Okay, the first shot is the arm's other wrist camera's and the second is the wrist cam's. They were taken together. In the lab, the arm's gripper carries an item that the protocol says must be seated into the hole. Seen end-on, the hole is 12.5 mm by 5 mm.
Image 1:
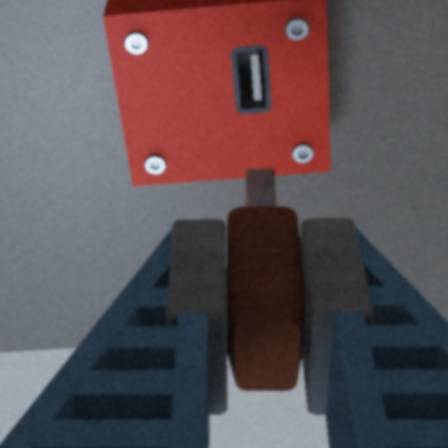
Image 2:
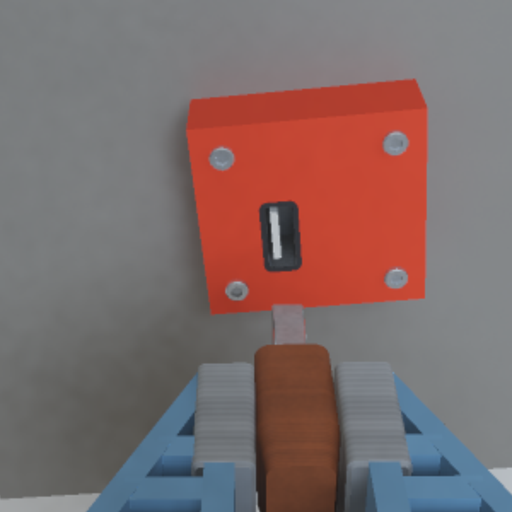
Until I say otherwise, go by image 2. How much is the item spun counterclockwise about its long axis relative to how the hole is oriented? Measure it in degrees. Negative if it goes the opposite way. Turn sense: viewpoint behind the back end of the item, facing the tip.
-5

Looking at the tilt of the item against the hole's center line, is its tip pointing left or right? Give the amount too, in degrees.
1° left

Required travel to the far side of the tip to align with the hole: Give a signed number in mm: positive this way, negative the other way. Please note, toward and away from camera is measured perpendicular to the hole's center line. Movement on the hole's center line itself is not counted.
3
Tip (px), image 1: [259, 199]
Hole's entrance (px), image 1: [251, 80]
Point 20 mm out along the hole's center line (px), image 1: [255, 135]
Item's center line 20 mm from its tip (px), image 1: [263, 282]
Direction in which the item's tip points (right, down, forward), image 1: [0.03, -0.55, 0.83]
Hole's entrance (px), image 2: [280, 237]
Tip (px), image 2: [286, 337]
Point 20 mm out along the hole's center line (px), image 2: [284, 297]
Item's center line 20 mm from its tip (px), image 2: [293, 424]
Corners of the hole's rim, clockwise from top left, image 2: [264, 208], [292, 205], [296, 265], [269, 267]
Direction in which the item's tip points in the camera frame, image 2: [0.01, -0.55, 0.83]
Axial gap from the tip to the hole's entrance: 35 mm
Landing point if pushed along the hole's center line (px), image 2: [280, 224]
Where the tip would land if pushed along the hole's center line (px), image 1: [252, 92]
